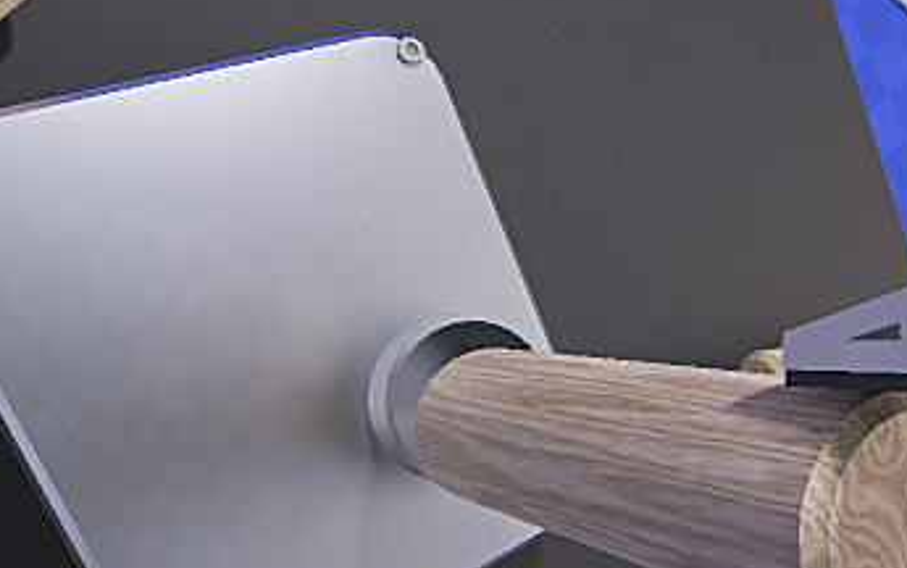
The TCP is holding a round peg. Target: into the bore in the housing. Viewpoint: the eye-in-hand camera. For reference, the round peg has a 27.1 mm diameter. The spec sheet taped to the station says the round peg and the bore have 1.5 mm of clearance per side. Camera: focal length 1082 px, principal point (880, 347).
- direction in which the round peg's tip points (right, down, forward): [-0.67, -0.04, 0.74]
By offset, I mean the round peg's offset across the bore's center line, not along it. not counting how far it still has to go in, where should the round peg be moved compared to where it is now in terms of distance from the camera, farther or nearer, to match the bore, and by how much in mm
farther, 3.2 mm
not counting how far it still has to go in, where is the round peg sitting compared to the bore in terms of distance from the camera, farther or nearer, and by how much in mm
nearer, 3.2 mm
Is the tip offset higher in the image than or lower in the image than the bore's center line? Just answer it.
lower
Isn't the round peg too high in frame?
No
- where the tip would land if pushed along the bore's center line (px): (454, 419)
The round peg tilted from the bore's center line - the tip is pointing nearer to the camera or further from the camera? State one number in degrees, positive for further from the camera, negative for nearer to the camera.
0
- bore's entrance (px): (474, 399)
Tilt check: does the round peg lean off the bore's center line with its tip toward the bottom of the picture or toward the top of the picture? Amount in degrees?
up, 2°
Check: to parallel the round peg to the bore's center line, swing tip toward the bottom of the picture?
yes
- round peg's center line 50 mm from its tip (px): (627, 455)
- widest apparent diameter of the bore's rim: 160 px
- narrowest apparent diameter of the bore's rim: 154 px
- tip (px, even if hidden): (488, 423)
